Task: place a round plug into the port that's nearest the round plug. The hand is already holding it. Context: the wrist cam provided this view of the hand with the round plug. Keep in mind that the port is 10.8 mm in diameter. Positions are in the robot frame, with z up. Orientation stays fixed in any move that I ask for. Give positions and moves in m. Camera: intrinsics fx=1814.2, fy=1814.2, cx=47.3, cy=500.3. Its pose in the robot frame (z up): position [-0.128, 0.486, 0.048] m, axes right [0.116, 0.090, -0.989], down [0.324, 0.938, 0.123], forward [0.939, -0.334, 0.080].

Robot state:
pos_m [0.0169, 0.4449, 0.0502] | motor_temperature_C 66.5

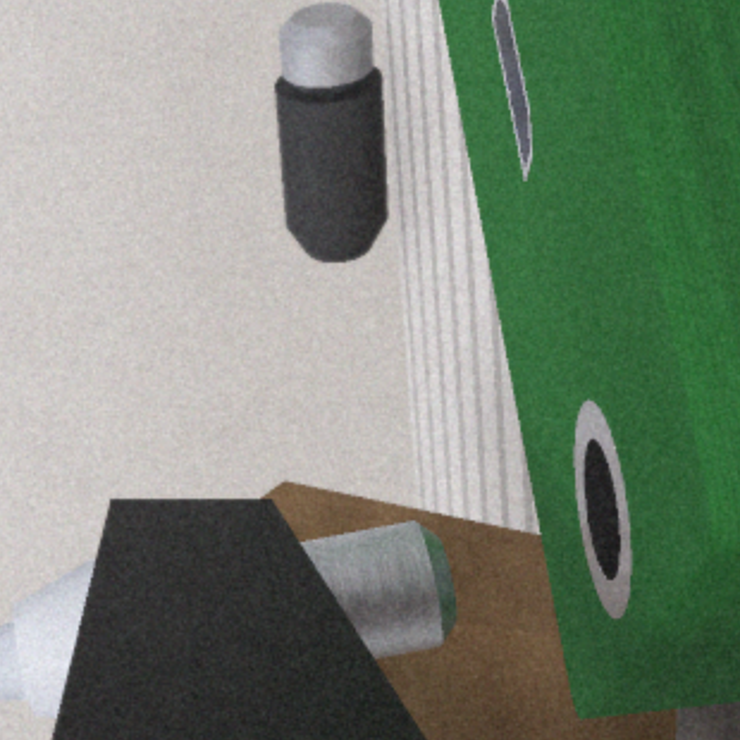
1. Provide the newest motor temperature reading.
66.5 C
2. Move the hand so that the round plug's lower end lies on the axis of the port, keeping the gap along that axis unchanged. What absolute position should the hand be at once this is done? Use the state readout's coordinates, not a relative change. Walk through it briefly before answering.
Now at [0.0169, 0.4449, 0.0502]
Move by [-0.0092, -0.0014, 0.0000]
x: 0.0169 - 0.0092 = 0.0077
y: 0.4449 - 0.0014 = 0.4435
z: 0.0502 + 0.0000 = 0.0502
=> [0.0077, 0.4435, 0.0502]
